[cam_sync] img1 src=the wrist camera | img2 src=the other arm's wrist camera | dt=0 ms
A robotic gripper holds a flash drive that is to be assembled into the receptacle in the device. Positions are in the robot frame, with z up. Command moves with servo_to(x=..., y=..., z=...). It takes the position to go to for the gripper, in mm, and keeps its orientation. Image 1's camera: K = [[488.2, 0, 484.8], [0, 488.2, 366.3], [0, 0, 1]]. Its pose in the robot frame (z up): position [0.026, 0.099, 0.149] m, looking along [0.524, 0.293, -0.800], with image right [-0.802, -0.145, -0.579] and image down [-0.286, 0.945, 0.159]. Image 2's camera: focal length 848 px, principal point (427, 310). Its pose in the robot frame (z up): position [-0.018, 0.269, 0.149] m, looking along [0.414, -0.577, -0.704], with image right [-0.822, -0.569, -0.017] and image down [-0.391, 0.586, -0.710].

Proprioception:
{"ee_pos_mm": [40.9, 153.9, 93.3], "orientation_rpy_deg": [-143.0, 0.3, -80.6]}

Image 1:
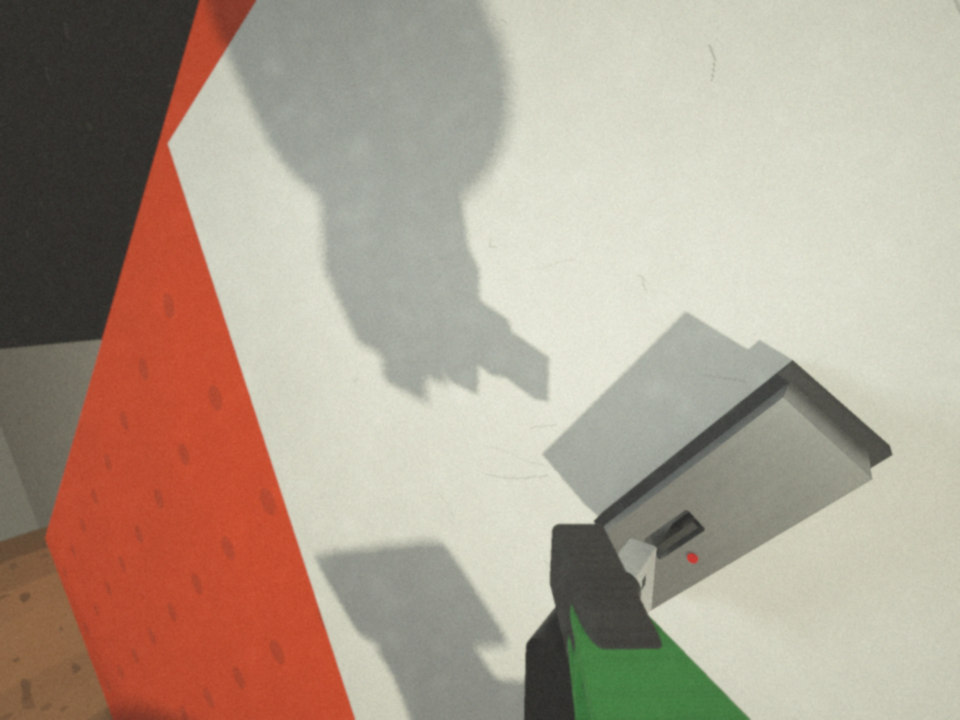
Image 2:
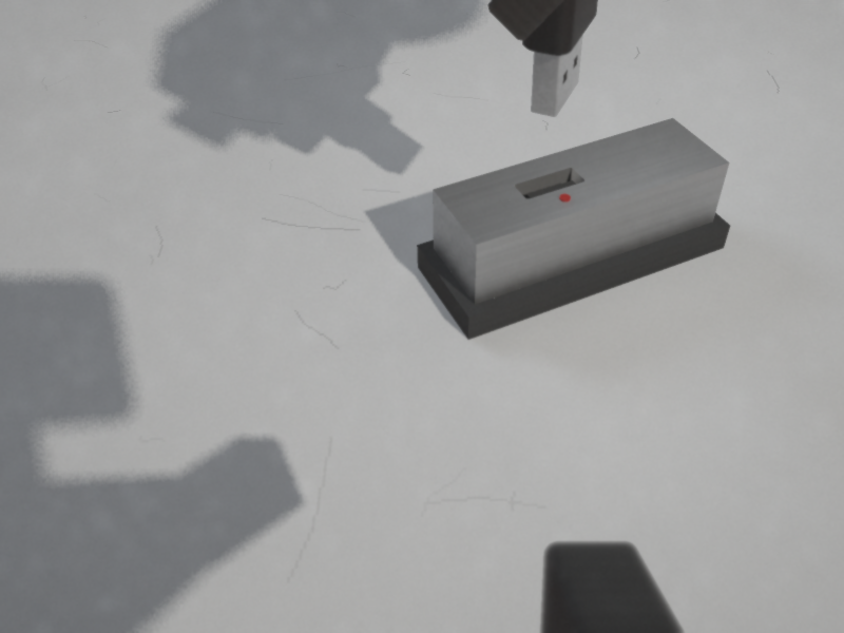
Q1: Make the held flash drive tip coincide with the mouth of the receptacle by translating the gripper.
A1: servo_to(x=40.0, y=154.5, z=76.3)
